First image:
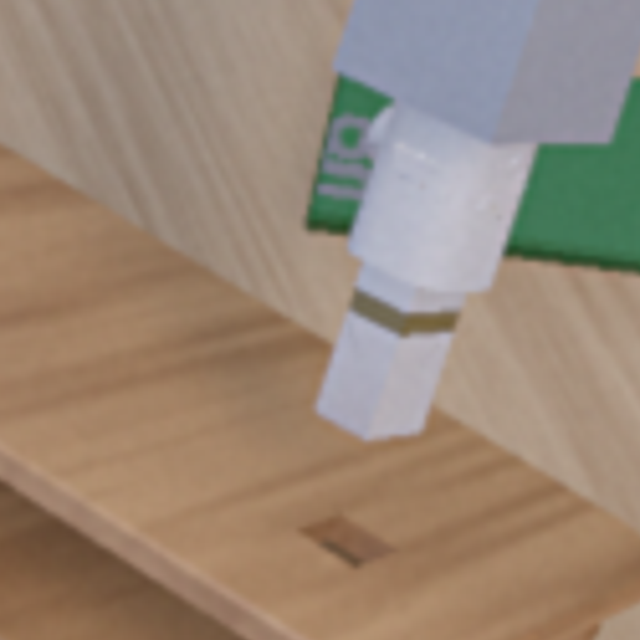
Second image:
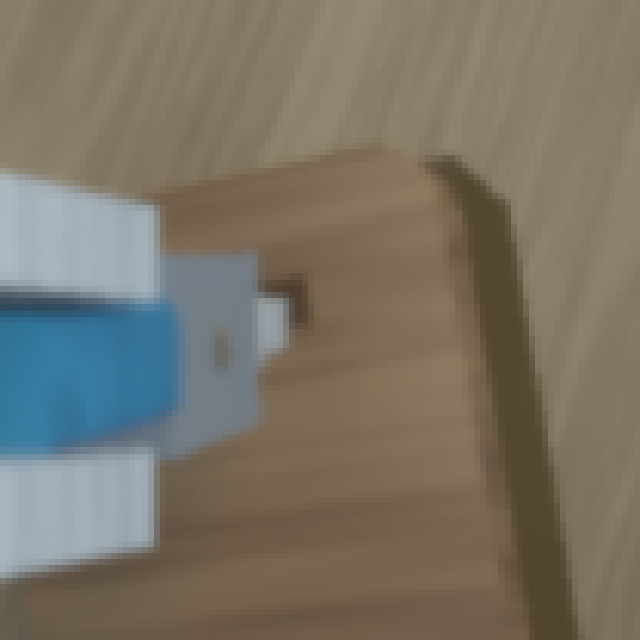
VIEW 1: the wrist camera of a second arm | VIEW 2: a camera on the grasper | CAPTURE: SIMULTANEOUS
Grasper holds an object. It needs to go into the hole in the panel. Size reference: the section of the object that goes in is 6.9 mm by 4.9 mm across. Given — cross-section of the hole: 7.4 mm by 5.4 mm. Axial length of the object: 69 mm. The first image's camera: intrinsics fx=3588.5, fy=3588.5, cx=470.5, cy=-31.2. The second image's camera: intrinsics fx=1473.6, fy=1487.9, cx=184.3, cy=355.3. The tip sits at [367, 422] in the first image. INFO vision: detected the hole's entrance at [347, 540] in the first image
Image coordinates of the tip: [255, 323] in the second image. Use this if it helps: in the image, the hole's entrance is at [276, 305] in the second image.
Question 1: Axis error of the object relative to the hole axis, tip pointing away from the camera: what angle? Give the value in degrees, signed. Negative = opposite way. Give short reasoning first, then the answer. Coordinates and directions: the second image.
Tip at [255, 323]
50 mm back along its center line: [53, 360]
If it were straight, that would be at [42, 285]
The difference has a component of 24.0 px towards the camera
At about 12.47 px/mm, that's 24.0 / 12.47 = 1.9 mm
Its rear end leans asin(1.9 / 50) = 2° that way, so its tip points away from the camera
Answer: 2

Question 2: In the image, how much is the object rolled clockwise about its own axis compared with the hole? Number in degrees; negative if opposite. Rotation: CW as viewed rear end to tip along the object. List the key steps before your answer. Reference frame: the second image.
Across its tip, its midline runs from [254, 299] to [255, 347]
Matched to the hole, that would run from [250, 299] to [259, 346]
So it's rolled about 10° clockwise
Answer: 10

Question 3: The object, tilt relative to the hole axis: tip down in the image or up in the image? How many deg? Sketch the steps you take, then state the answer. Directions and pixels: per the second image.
Tip at [255, 323]
50 mm back along its center line: [53, 360]
If it were straight, that would be at [42, 285]
The difference has a component of 71.4 px down in the image
At about 13.94 px/mm, that's 71.4 / 13.94 = 5.1 mm
Its rear end leans asin(5.1 / 50) = 6° that way, so its tip points up in the image
Answer: Up, 6 deg

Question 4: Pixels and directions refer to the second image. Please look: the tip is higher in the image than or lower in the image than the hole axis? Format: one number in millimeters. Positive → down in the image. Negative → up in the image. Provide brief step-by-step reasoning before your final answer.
Tip at [255, 323], hole at [276, 305]
Gap along the axis ≈ 8.6 mm
Pushed straight in, it lands at [279, 327]
Its miss has a component of 20.9 px down in the image
Scale that way ≈ 9.21 px/mm
Offset = 20.9 / 9.21 = 2.3 mm
Answer: 2.3

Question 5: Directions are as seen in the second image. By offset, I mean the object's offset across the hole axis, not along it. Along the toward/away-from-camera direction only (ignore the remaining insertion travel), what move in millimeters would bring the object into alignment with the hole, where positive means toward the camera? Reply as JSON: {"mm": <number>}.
{"mm": -0.8}
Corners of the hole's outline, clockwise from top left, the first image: [295, 530], [340, 513], [398, 550], [354, 568]
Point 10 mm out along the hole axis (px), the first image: [400, 423]
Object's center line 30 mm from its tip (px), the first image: [493, 42]
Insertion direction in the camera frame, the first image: [-0.40, 0.89, 0.21]
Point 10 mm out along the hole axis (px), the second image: [248, 299]
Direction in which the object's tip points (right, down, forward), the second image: [0.34, -0.07, 0.94]
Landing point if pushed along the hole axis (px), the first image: [321, 523]

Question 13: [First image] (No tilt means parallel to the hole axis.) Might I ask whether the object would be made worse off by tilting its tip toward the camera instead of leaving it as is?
Yes

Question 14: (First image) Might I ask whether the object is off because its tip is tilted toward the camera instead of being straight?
Yes
